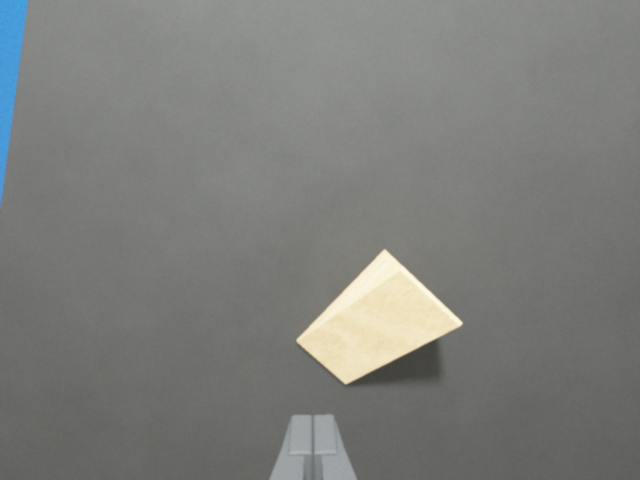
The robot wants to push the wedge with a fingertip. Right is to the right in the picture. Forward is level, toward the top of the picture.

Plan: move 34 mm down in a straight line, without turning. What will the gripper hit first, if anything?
Nothing
